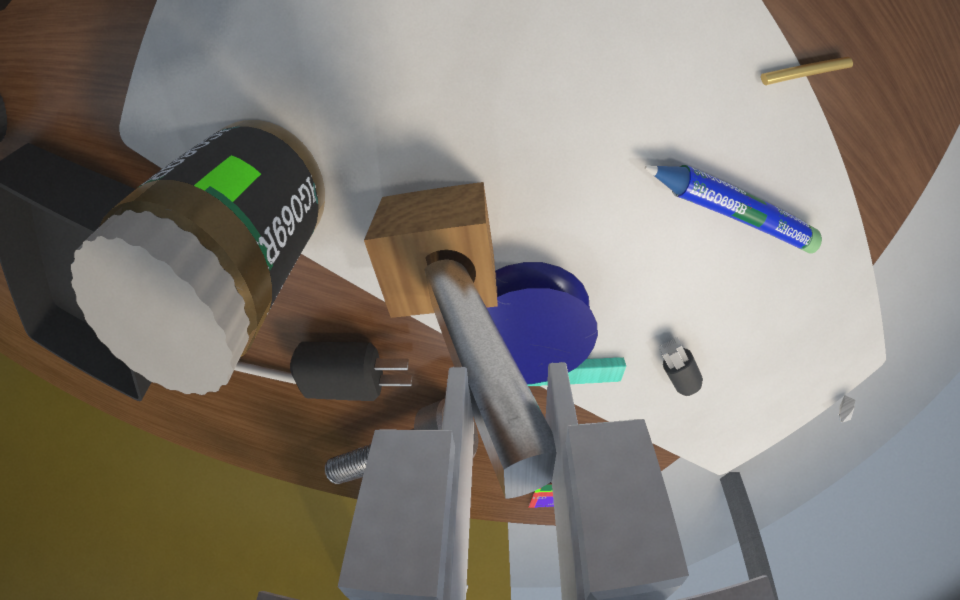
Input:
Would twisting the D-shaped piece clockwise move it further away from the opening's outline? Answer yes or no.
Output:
Yes
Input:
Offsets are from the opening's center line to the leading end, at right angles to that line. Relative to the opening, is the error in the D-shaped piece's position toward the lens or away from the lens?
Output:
Away from the lens
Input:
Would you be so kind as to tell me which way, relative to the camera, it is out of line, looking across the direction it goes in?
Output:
Away from the camera
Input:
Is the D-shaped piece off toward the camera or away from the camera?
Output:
away from the camera
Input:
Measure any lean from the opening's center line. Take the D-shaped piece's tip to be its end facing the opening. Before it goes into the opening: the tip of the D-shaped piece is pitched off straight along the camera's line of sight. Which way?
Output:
Away from the lens
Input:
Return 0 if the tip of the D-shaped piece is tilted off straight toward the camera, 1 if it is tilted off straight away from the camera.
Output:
1
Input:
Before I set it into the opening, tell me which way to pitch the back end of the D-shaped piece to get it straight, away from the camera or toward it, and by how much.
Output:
Away from the camera by 4°
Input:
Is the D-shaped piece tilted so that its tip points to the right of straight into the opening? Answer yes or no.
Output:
no
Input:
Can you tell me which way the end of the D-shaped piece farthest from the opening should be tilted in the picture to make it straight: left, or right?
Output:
Left
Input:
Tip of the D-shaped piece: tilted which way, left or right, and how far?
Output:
17° to the left
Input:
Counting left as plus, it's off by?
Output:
1.2 mm
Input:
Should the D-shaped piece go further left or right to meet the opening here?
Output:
right
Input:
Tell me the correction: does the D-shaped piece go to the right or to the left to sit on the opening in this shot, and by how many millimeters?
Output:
To the right, 1.2 millimeters
